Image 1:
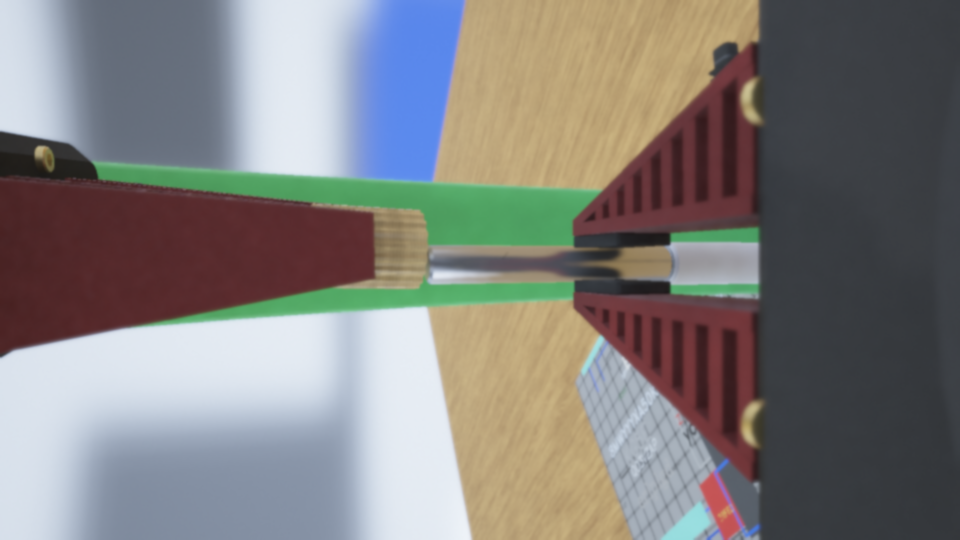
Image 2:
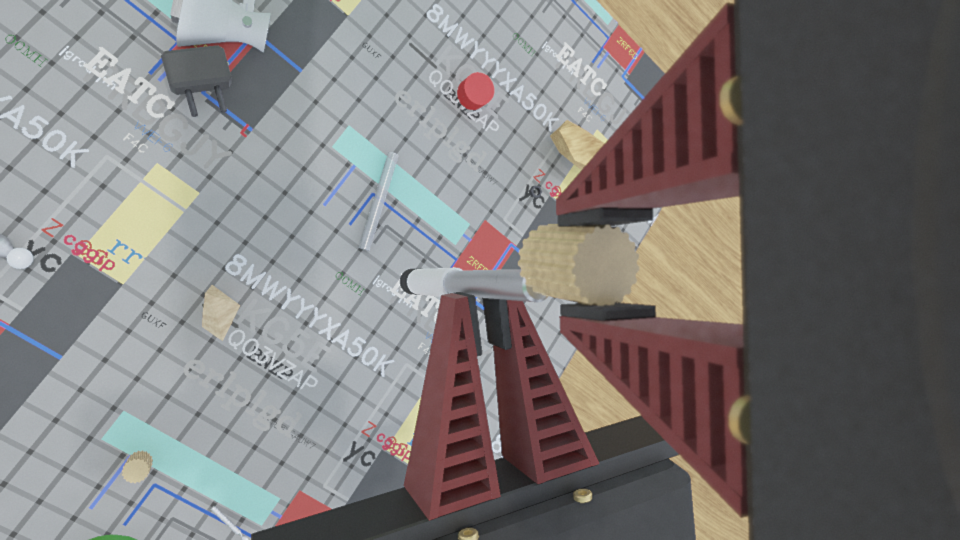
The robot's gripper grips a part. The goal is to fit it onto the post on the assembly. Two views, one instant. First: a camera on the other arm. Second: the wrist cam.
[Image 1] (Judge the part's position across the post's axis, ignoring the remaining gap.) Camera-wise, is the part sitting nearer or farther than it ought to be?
farther

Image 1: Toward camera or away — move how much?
5.4 mm toward the camera.

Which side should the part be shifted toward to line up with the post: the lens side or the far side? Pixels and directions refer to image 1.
the lens side

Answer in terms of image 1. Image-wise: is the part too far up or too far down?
Too far up

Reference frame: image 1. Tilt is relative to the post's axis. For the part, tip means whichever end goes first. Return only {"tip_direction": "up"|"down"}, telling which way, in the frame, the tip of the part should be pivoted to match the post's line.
{"tip_direction": "up"}

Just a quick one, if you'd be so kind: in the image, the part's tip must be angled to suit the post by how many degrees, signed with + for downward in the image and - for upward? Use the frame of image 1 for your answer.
-2°

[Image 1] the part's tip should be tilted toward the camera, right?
yes
